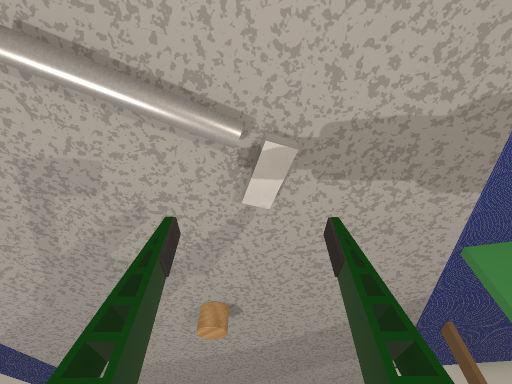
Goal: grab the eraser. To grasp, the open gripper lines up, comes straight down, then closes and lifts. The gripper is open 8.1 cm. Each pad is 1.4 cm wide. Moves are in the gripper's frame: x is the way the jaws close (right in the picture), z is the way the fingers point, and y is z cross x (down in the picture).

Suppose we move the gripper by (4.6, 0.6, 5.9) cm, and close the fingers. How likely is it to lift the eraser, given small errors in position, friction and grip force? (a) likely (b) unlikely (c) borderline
b
